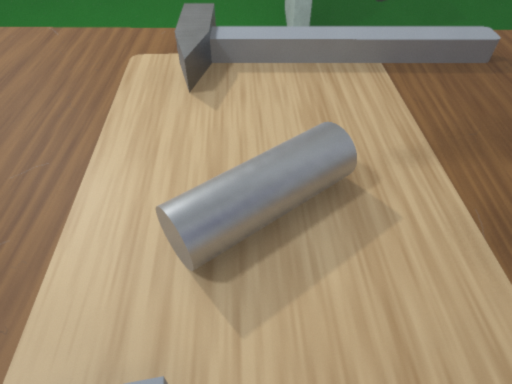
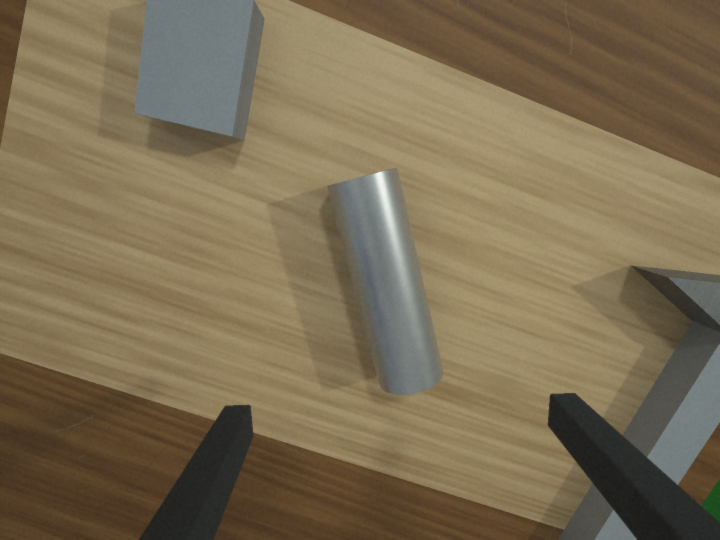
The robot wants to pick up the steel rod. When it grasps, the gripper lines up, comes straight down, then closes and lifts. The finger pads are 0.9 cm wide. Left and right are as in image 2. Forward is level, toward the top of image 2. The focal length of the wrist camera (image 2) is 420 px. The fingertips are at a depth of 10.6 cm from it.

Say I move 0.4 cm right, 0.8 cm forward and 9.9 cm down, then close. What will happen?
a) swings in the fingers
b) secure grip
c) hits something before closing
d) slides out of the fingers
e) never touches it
d

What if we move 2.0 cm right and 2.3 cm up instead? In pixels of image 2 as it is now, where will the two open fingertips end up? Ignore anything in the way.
(324, 484) and (697, 470)

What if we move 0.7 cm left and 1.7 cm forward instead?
(217, 356) and (525, 346)

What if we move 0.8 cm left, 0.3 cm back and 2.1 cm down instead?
(241, 389) and (489, 380)

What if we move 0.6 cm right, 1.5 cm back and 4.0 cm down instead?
(299, 394) and (511, 386)

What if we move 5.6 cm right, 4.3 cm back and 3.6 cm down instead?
(437, 470) and (645, 462)

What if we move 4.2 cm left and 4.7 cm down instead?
(164, 348) and (373, 341)

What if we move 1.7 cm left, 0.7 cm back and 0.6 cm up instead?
(175, 464) and (486, 452)
